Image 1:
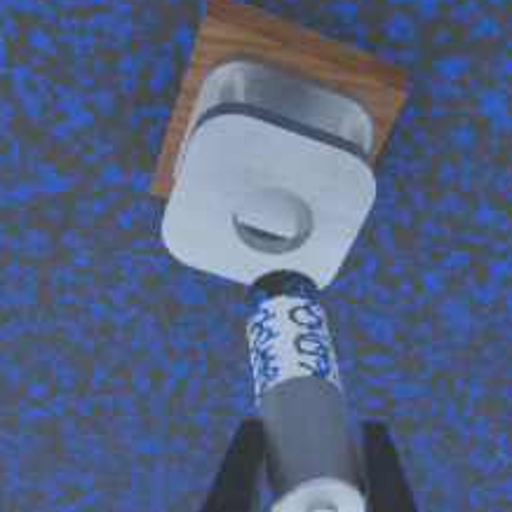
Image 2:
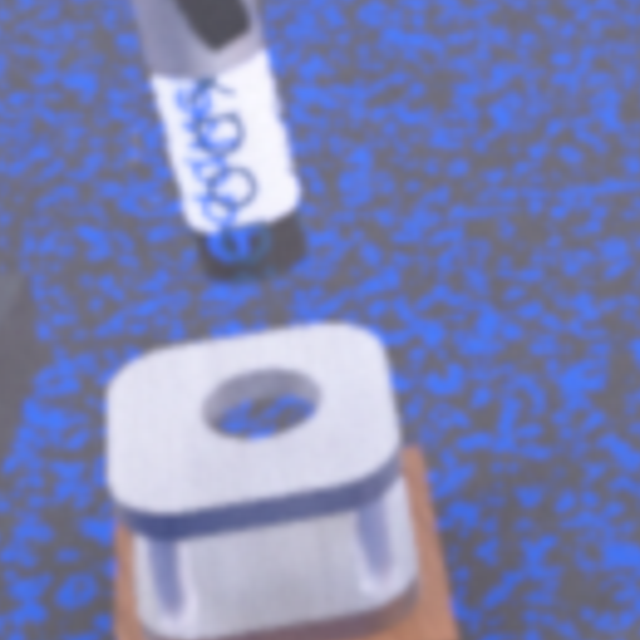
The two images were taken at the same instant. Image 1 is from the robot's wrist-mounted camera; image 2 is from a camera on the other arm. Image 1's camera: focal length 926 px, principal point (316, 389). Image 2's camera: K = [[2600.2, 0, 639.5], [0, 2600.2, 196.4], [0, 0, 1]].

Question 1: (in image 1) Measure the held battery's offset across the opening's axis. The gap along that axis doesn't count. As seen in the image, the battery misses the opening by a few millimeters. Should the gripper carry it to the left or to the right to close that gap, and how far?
To the left, 2.6 mm
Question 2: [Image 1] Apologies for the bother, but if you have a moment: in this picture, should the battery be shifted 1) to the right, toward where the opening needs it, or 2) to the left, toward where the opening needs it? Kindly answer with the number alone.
2
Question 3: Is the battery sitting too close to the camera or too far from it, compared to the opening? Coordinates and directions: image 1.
Too far
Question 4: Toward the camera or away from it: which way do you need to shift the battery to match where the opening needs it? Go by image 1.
Toward
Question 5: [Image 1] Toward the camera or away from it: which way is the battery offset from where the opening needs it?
Away
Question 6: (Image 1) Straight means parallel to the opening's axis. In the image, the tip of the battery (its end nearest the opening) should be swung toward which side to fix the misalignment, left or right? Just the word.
right
